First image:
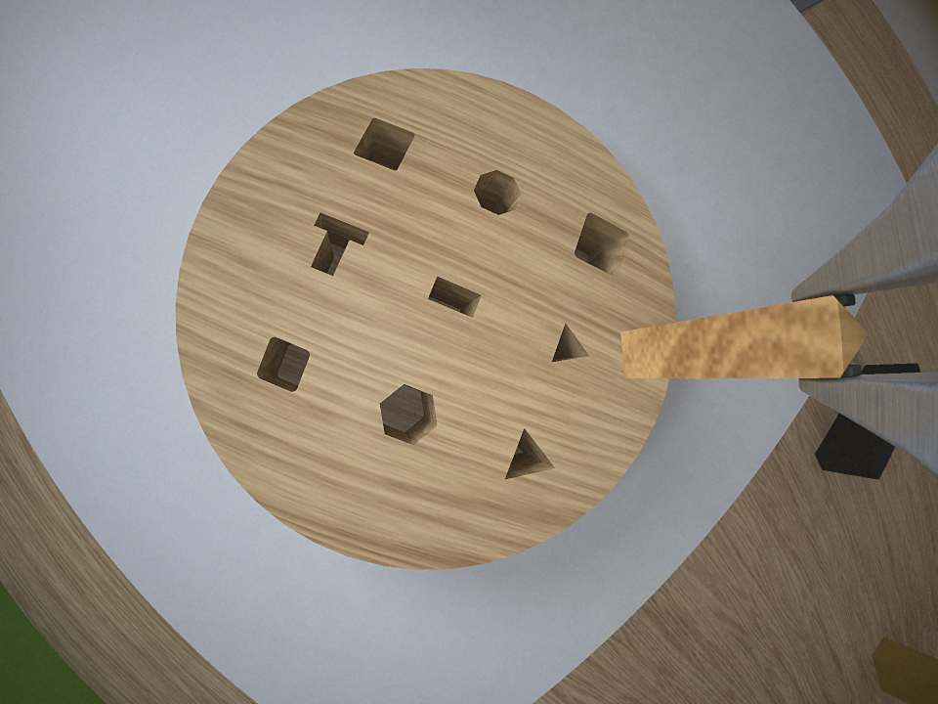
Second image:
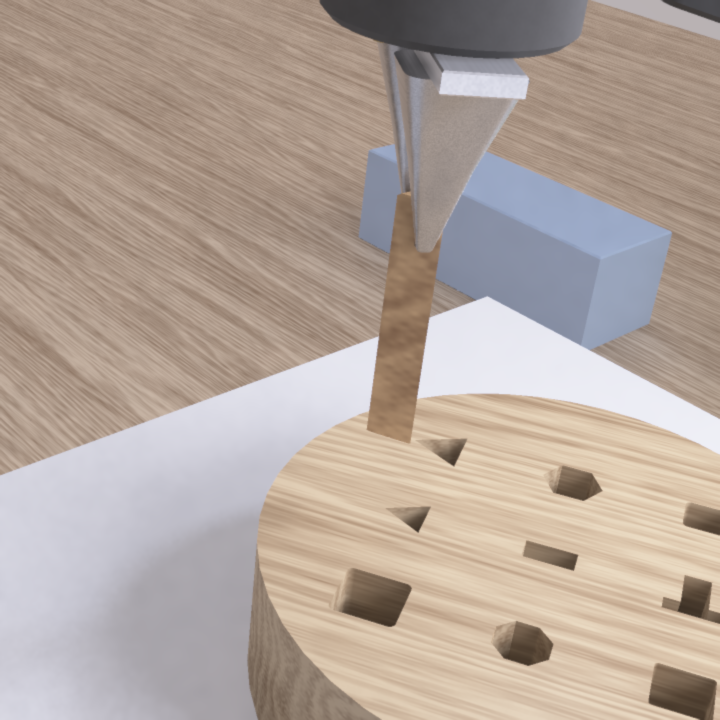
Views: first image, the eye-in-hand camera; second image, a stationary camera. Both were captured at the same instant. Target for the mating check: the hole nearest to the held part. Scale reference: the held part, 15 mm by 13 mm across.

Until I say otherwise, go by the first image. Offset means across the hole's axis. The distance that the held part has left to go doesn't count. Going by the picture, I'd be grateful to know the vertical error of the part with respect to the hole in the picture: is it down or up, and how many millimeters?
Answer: Down, 5.0 mm
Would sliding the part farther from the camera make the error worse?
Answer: Yes
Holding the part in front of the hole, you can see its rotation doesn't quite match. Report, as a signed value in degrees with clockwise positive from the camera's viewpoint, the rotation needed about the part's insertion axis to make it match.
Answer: +26 degrees
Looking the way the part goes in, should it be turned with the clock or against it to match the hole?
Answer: With it
